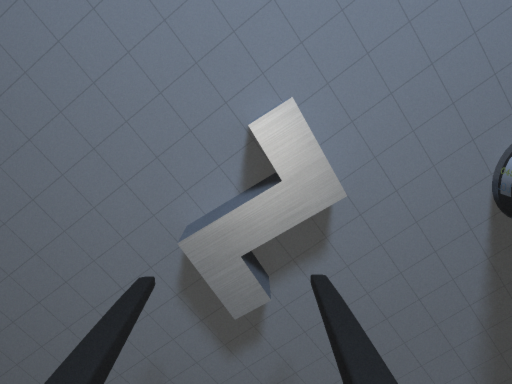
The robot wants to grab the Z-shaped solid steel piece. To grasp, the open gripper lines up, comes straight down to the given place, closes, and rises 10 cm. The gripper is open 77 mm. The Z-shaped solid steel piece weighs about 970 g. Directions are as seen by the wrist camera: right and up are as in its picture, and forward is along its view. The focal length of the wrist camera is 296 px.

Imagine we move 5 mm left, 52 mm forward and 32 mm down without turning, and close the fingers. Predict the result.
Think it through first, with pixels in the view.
Open fingertips: [174, 305] and [289, 303]
Their height above the table: 15 mm
Way in: clear.
The fingers overlap it by 12 mm from their tips.
They meet a corner or a slope.
That's too steep for friction to hold.
Answer: It slips out as the fingers close.
